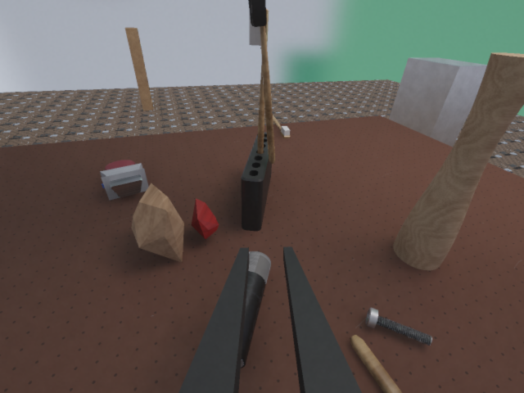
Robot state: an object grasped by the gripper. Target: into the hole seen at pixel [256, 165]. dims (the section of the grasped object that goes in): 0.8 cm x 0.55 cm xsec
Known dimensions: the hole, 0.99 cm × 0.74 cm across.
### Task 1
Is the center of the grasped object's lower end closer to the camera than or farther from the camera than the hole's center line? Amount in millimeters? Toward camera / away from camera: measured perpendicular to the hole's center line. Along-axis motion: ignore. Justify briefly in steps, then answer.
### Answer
Bottom at [272, 162], hole at [256, 165]
Gap along the axis ≈ 0.4 mm
Pushed straight in, it lands at [272, 162]
Its miss has a component of 3.1 px farther from the camera
Scale that way ≈ 0.52 px/mm
Offset = 3.1 / 0.52 = 6.0 mm
=> 6.0 mm farther
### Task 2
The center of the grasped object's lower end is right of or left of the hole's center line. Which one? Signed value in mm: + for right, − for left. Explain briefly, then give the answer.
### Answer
Bottom at [272, 162], hole at [256, 165]
Gap along the axis ≈ 0.4 mm
Pushed straight in, it lands at [272, 162]
Its miss has a component of 15.9 px right
Scale that way ≈ 1.12 px/mm
Offset = 15.9 / 1.12 = 14.2 mm
=> 14.2
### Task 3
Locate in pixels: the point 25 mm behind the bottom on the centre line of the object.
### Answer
[270, 136]
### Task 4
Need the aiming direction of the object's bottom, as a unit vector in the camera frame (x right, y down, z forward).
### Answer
[0.09, 0.81, 0.58]
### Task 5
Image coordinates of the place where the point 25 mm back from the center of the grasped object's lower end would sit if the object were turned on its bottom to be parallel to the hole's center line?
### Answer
[273, 135]
